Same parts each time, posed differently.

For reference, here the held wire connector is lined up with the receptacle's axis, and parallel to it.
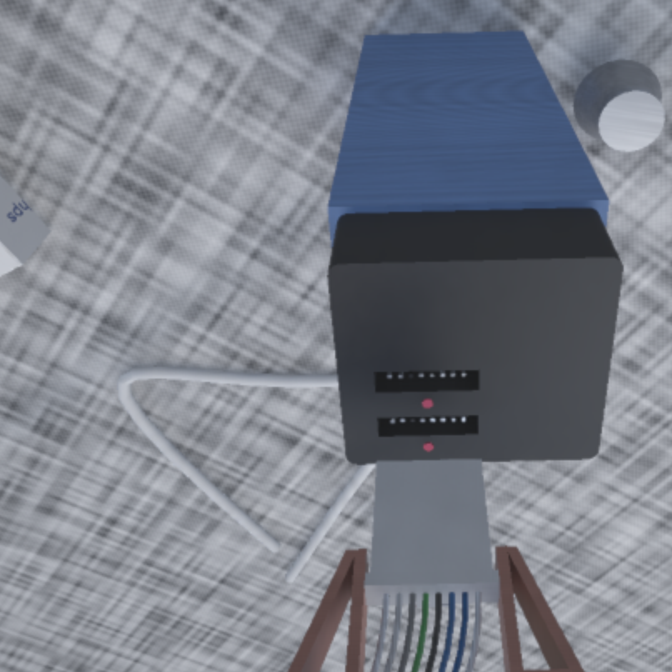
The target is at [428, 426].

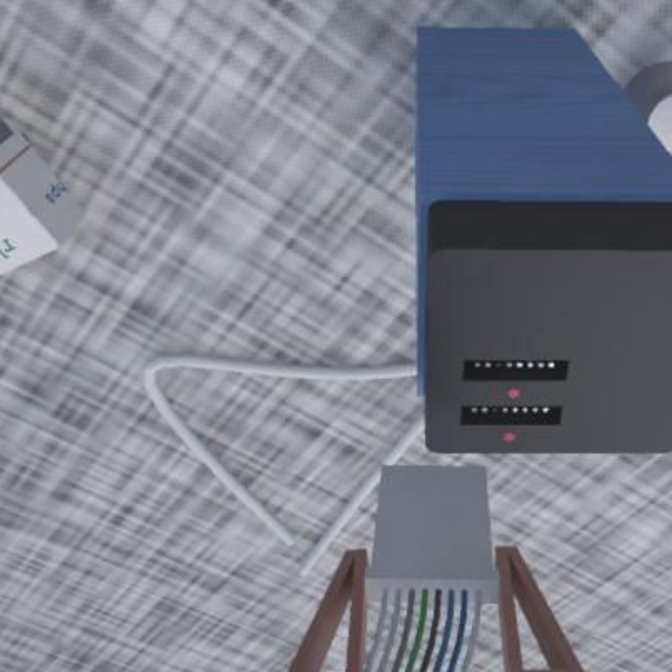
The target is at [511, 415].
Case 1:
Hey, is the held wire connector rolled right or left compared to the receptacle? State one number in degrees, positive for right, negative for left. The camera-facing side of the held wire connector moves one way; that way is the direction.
-2.1
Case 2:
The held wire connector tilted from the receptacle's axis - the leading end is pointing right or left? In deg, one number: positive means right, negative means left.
1.8
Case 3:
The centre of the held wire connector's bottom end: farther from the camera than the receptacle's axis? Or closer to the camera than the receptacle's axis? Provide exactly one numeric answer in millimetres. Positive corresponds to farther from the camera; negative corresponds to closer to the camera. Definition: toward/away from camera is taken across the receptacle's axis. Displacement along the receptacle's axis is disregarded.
1.9
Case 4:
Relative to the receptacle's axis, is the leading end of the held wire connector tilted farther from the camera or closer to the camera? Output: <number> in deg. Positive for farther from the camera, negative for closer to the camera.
5.8

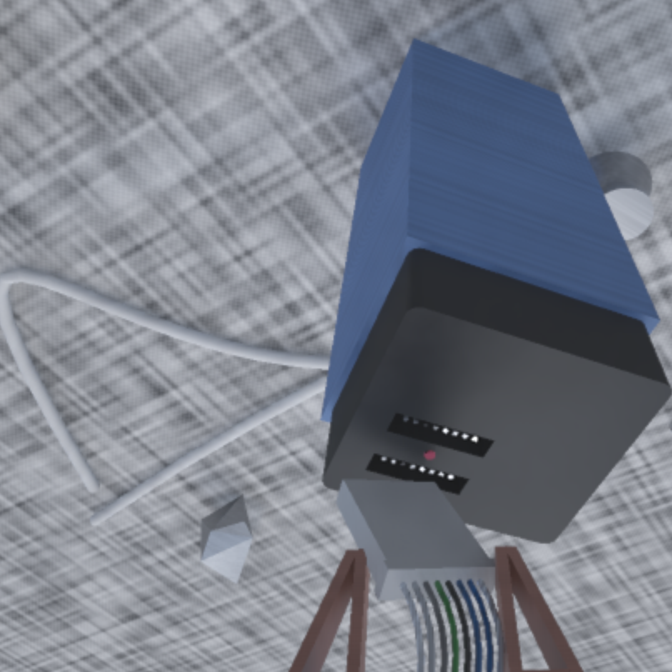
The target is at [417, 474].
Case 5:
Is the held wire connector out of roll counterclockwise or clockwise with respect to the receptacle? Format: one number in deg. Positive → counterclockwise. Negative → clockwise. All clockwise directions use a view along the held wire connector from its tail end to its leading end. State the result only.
-0.9
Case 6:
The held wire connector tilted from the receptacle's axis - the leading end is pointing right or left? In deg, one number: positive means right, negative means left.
-24.2
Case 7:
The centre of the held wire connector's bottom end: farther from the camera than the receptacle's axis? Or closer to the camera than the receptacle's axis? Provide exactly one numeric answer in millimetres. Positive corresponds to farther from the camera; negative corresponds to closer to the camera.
-3.2
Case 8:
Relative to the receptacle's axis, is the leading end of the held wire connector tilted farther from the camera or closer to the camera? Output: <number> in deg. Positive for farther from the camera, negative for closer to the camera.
17.0

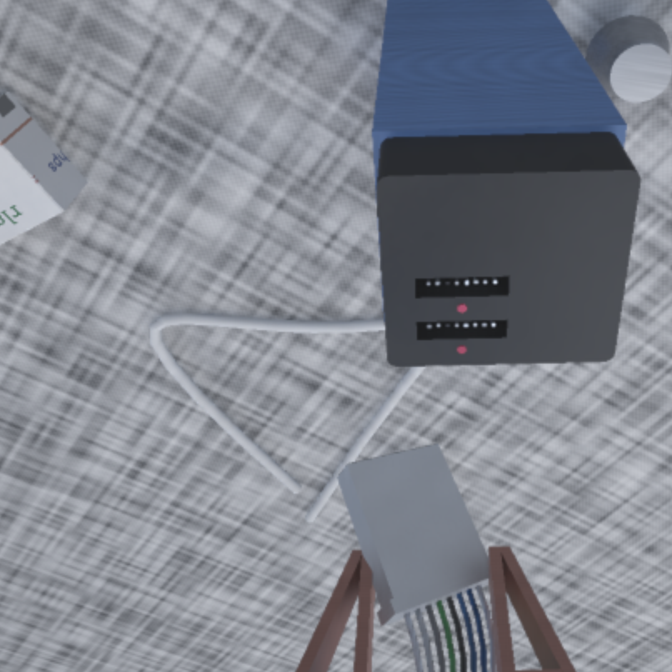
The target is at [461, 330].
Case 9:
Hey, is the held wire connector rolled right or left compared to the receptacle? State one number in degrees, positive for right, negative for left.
25.0
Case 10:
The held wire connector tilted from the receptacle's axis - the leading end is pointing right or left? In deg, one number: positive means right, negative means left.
-22.1
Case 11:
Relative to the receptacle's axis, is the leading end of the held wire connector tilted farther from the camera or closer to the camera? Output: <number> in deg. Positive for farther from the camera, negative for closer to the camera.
-20.3

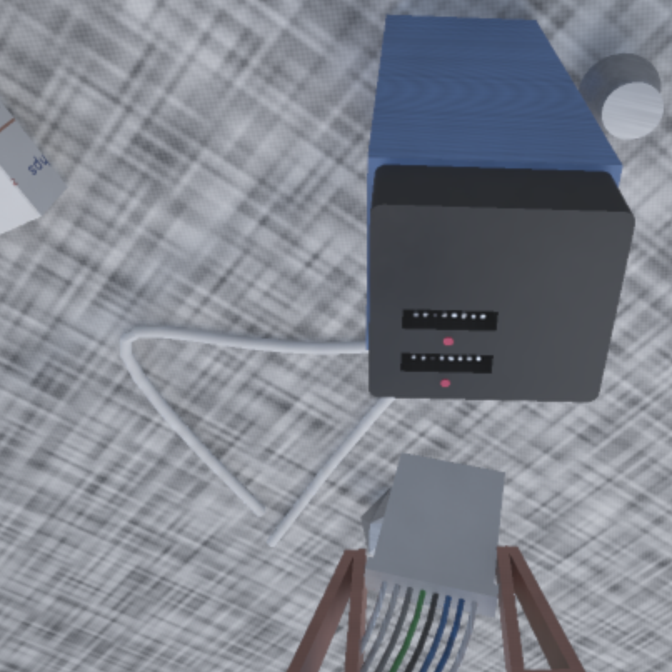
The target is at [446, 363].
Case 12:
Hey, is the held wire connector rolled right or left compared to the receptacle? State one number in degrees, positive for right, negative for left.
0.3
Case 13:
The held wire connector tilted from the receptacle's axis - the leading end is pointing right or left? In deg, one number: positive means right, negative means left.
11.4
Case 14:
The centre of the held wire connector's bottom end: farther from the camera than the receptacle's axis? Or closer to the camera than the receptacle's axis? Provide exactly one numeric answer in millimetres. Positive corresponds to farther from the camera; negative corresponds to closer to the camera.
2.0
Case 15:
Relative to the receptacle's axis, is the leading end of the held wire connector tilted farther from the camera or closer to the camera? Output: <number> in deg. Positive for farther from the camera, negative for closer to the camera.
1.4

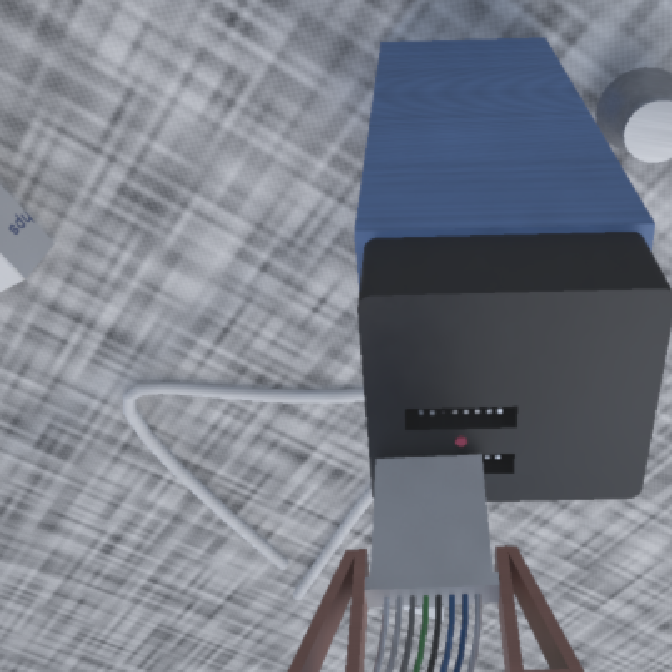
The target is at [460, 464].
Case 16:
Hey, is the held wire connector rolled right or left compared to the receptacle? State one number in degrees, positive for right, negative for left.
-1.6
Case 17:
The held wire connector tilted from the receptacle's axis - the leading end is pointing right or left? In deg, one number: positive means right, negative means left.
0.2
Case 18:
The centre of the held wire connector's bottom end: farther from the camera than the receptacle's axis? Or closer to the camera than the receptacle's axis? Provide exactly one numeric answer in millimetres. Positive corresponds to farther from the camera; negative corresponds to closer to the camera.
-1.1
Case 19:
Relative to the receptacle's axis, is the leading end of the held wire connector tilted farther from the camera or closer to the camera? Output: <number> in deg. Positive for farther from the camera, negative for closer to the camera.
-4.3

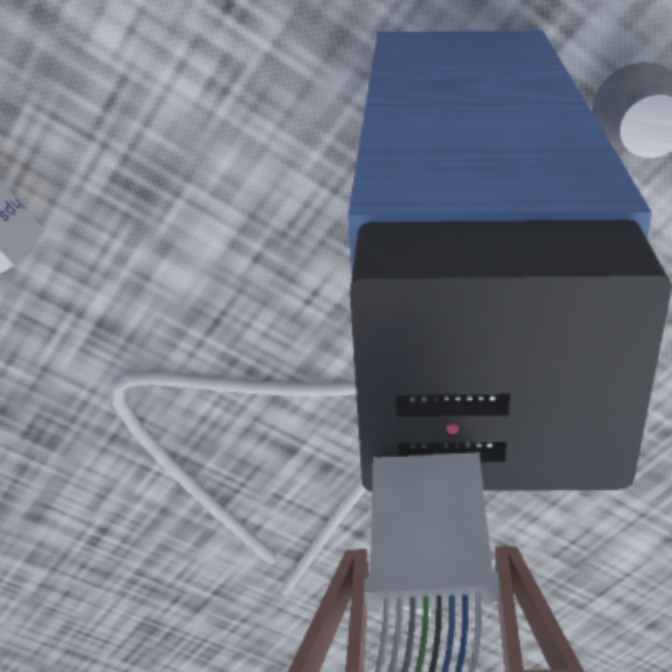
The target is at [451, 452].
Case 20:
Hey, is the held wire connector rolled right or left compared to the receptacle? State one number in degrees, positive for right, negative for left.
-1.9
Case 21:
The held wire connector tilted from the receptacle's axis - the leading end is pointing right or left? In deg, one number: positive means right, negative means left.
-1.0
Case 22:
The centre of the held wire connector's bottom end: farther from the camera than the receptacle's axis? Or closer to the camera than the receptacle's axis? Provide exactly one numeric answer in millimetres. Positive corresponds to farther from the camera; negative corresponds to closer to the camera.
1.5
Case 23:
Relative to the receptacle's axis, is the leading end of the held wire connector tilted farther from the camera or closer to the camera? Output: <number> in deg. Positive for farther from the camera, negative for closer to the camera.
-6.0

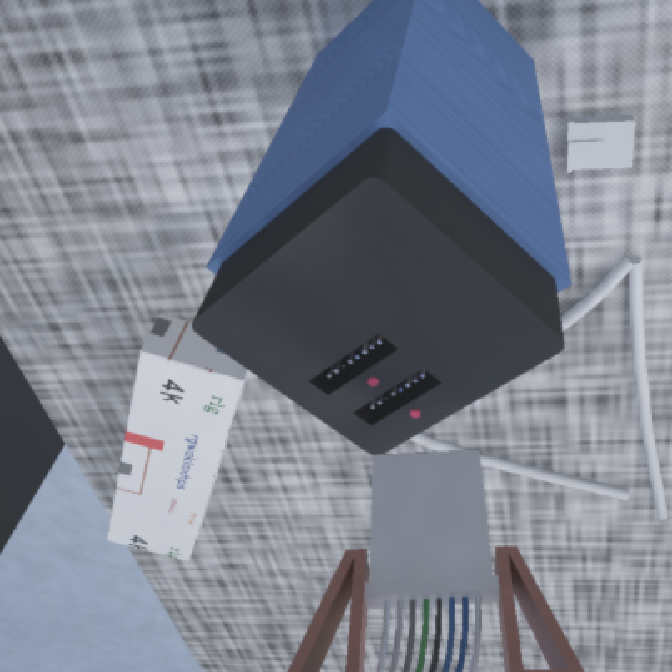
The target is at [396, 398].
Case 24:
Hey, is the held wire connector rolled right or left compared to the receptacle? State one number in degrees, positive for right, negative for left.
42.3
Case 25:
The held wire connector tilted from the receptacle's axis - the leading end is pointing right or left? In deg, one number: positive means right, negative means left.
-6.5
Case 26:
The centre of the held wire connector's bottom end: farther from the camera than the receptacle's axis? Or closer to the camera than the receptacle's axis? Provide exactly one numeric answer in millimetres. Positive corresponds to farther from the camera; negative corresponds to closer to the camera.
0.7
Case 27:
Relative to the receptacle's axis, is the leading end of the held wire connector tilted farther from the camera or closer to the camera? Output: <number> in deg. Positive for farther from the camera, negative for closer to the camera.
-5.9
